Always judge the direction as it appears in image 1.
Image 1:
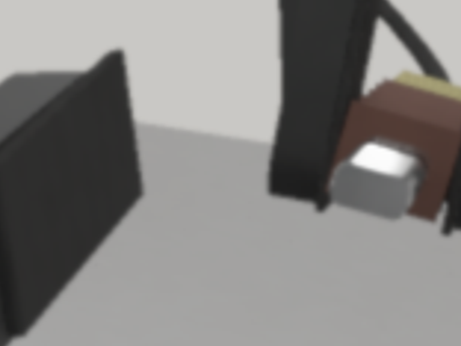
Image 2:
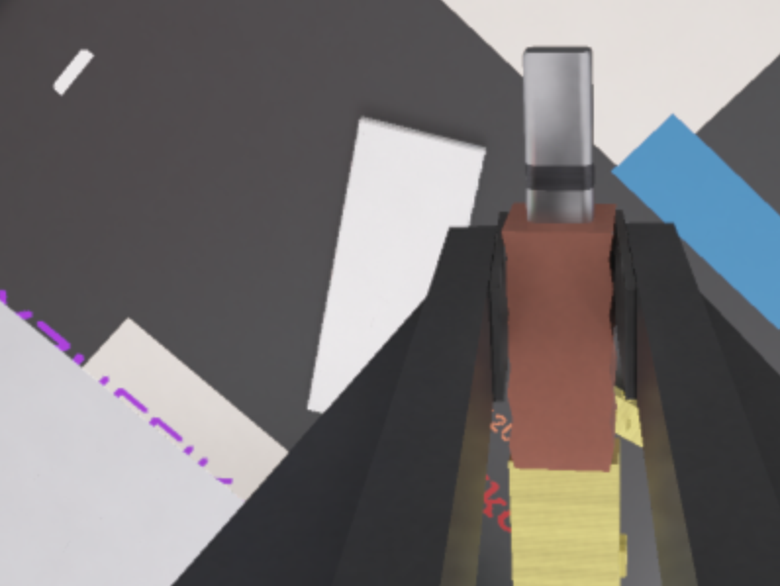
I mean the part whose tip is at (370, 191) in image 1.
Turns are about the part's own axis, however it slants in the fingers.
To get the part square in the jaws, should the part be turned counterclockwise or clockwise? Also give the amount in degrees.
5° counterclockwise
